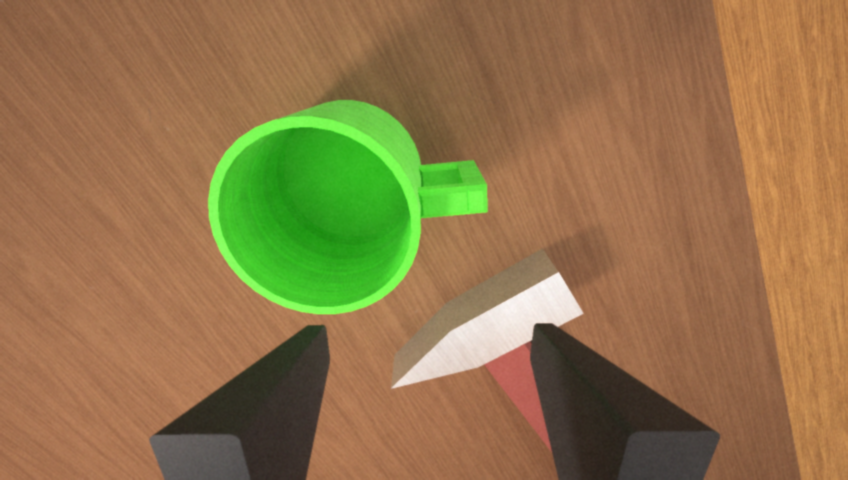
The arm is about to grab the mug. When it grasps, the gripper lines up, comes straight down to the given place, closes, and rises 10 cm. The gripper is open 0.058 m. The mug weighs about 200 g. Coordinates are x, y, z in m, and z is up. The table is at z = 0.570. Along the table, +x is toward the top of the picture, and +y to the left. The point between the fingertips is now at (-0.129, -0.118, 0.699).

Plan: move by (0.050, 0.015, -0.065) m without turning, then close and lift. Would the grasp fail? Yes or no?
Yes

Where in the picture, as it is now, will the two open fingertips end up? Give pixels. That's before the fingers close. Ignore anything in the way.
(314, 129) and (464, 127)

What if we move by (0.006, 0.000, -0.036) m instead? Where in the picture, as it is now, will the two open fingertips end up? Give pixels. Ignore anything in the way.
(348, 266) and (508, 265)

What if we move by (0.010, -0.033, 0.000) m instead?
(443, 314) and (654, 312)

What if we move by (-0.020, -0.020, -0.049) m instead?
(405, 307) and (543, 306)

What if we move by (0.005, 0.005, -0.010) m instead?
(317, 308) and (508, 307)
